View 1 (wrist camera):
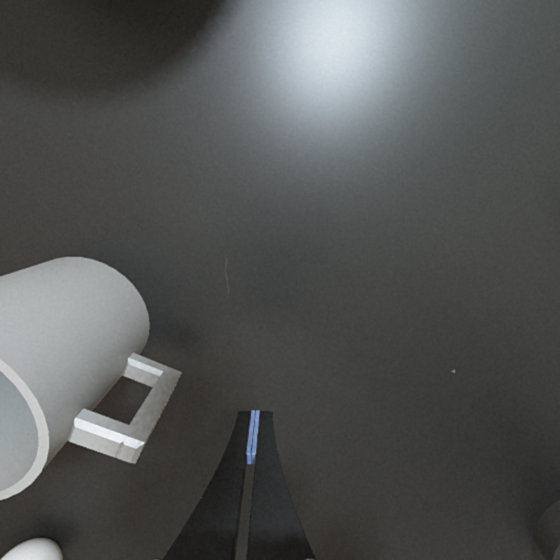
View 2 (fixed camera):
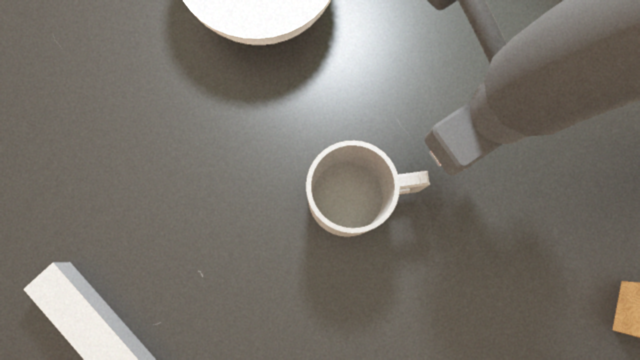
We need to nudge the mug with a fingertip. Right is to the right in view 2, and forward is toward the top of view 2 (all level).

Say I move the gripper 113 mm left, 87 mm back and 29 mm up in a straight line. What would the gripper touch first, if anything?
The mug
